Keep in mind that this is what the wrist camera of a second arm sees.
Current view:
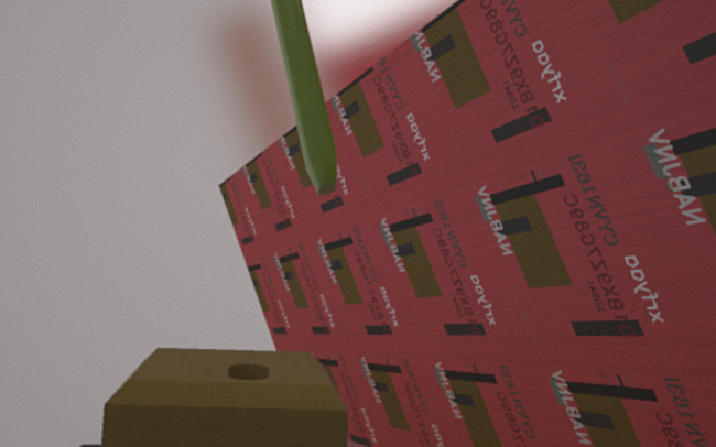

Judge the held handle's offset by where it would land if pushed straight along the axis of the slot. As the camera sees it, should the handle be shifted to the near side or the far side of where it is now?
the far side

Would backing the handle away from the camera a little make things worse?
No
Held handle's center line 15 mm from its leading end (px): (304, 87)
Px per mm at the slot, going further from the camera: 1.6

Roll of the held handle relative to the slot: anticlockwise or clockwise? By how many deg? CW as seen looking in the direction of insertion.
1 degree clockwise
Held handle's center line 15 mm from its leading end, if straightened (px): (330, 78)
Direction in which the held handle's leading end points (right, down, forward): [0.18, 0.93, -0.32]
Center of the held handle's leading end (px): (327, 189)
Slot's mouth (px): (248, 371)

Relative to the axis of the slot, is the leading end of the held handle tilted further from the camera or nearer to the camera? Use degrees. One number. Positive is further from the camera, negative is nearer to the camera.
-11

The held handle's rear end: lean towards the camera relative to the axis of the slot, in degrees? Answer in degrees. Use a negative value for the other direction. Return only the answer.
-11

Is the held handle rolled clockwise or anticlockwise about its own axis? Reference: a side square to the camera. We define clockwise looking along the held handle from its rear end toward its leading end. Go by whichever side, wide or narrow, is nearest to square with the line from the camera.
Anticlockwise
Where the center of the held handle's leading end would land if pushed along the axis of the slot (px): (322, 390)
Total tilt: 17 degrees
